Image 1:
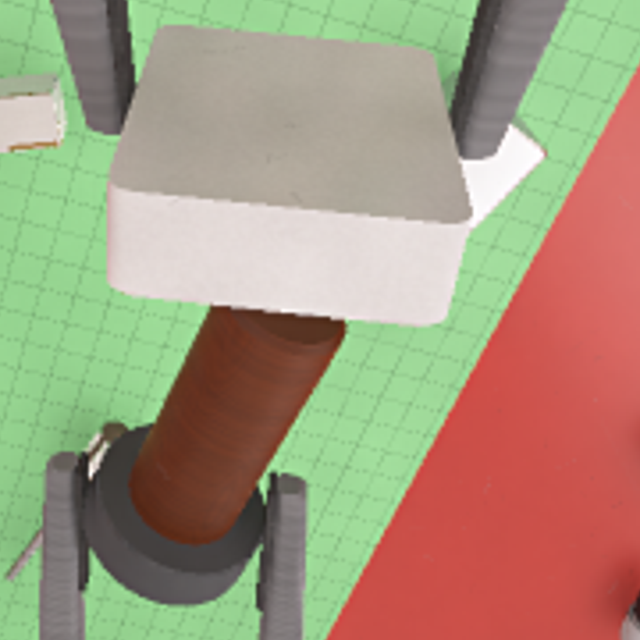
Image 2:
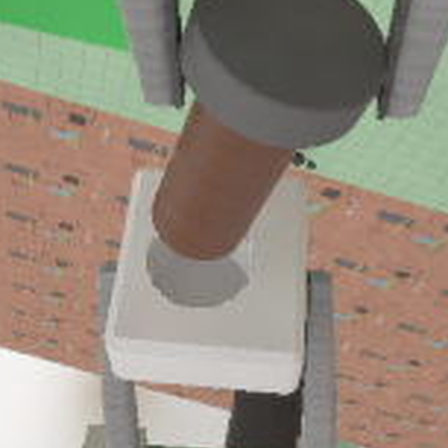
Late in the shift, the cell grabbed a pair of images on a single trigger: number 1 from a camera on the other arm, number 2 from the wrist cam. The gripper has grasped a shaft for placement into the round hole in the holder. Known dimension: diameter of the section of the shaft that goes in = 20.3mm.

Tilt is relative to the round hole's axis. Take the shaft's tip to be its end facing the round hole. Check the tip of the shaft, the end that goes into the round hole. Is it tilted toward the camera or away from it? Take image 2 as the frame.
Away from it
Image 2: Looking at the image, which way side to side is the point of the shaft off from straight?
Left
